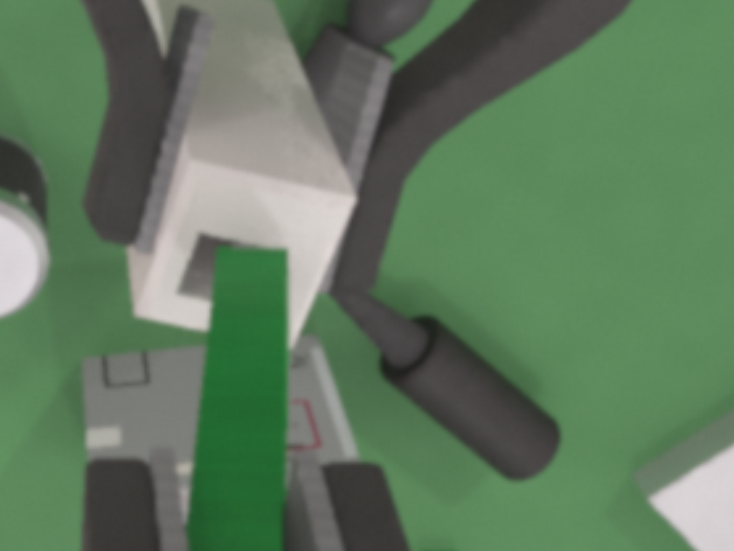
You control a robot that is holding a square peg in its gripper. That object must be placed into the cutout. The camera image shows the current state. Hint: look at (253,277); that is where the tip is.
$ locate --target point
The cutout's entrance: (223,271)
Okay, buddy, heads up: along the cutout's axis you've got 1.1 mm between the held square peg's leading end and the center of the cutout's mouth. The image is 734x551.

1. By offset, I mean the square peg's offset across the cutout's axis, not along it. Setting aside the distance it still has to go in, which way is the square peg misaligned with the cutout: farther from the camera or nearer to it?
Farther

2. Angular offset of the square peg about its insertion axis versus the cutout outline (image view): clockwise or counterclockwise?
counterclockwise

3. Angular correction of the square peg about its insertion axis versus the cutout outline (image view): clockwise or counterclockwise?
clockwise

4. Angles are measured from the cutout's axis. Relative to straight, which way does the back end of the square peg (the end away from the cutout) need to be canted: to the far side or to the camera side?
Far side

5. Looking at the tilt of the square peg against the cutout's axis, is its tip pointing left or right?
right

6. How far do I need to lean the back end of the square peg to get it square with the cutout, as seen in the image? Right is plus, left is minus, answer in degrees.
10°

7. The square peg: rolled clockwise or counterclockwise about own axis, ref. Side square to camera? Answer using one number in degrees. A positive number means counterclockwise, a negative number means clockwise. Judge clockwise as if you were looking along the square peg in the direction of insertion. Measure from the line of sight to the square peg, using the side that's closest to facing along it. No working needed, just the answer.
5
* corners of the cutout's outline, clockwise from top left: (199,233), (270,249), (246,309), (177,293)
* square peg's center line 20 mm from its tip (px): (247,369)
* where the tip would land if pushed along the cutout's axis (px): (252,272)
